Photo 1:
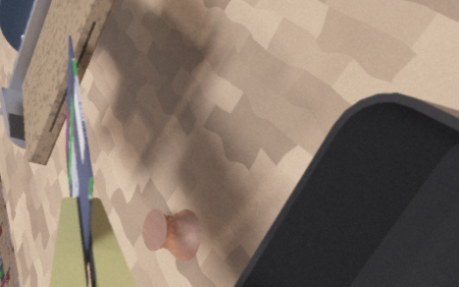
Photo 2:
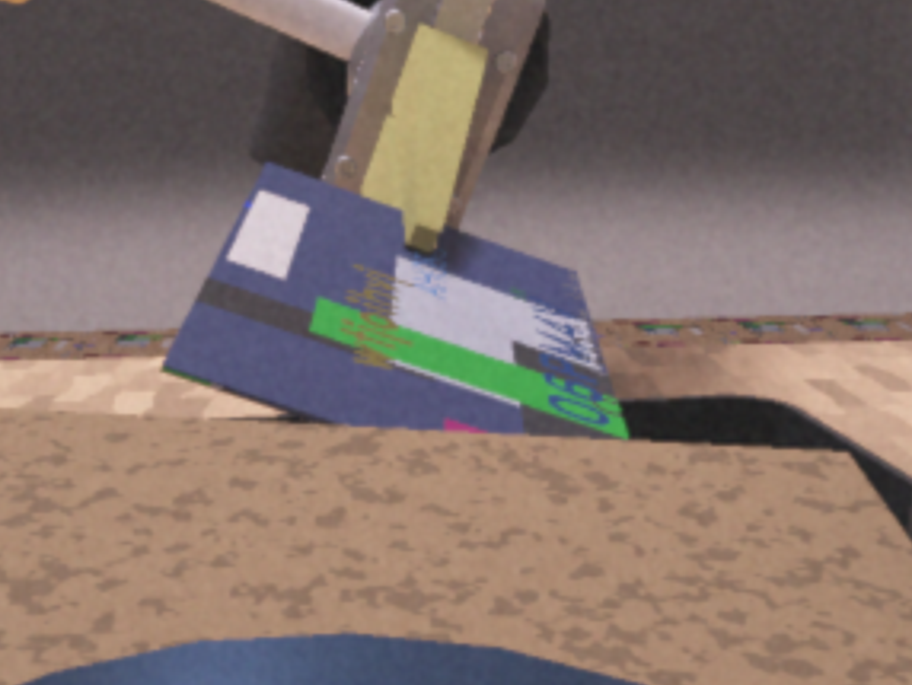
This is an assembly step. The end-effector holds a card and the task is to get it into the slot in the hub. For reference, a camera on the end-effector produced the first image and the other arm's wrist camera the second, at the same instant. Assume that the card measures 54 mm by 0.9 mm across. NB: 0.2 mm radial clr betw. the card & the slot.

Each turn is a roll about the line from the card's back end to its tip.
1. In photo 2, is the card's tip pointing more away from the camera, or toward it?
Toward
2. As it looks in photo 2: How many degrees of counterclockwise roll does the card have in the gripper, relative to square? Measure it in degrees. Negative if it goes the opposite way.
0.0
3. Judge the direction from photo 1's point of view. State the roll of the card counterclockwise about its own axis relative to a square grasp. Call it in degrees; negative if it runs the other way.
0.0
